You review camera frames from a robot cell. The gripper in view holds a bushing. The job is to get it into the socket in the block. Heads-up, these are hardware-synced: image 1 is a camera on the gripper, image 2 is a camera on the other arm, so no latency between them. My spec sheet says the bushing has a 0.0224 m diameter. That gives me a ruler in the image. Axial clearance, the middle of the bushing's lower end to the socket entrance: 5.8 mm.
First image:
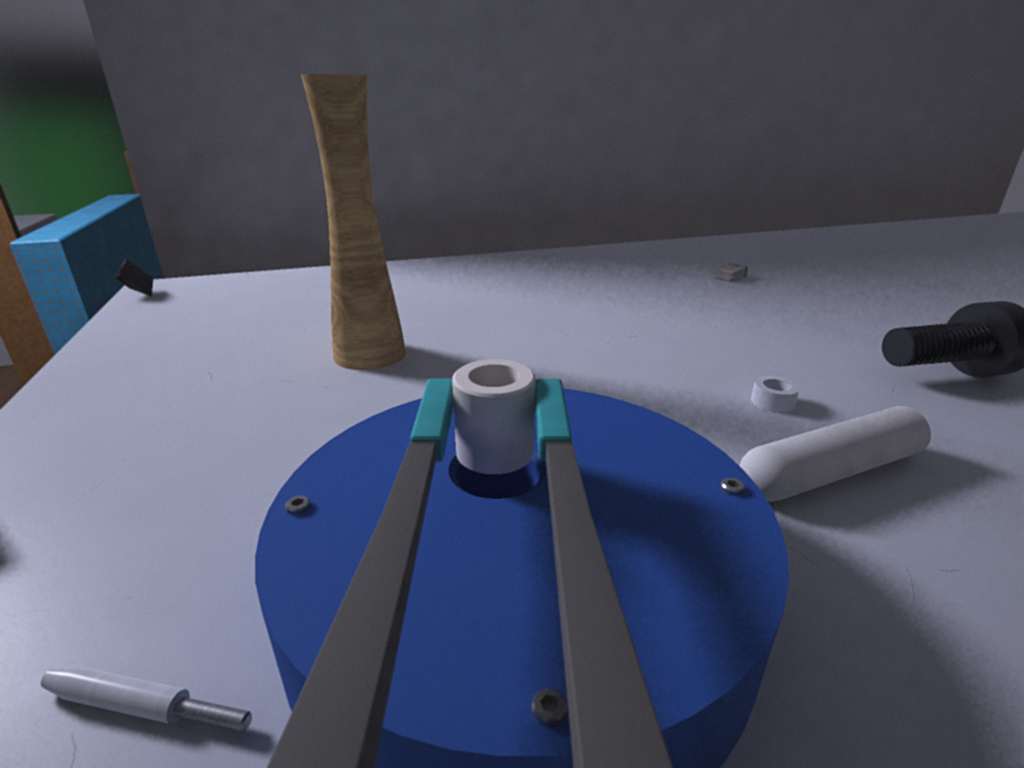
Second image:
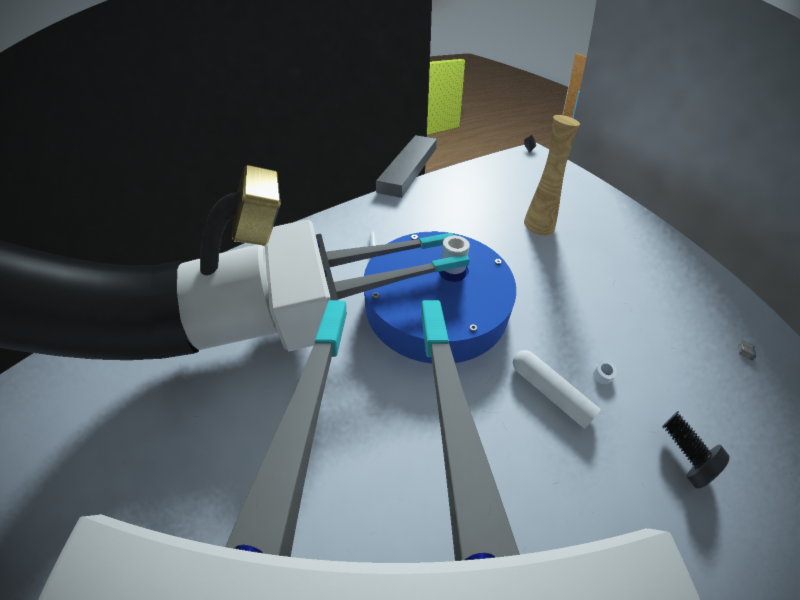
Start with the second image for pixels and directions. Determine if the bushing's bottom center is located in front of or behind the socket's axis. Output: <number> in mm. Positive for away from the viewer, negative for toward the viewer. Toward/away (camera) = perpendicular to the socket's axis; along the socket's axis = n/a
0.6
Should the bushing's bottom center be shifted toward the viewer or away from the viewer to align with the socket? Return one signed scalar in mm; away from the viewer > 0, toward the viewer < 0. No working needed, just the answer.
-0.6
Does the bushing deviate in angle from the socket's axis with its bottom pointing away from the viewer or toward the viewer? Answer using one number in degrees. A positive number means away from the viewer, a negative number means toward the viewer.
0
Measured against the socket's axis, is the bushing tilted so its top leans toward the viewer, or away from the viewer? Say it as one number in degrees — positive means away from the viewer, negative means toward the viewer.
0
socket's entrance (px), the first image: (497,467)
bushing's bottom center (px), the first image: (495,450)
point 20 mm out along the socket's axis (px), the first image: (496,408)
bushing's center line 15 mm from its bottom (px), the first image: (494,405)
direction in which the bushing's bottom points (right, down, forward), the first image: [0.00, 0.89, 0.46]
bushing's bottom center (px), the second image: (453,265)
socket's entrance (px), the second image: (452,270)
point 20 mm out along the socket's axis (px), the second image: (455,253)
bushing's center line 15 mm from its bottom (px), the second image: (455,252)
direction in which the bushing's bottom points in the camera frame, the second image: [0.00, 0.66, 0.75]
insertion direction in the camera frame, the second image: [0.00, 0.66, 0.75]
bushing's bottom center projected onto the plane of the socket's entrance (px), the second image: (452,269)
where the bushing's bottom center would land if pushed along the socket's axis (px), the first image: (495,467)
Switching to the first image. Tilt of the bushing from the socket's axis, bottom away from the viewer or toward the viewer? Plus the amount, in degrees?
0°
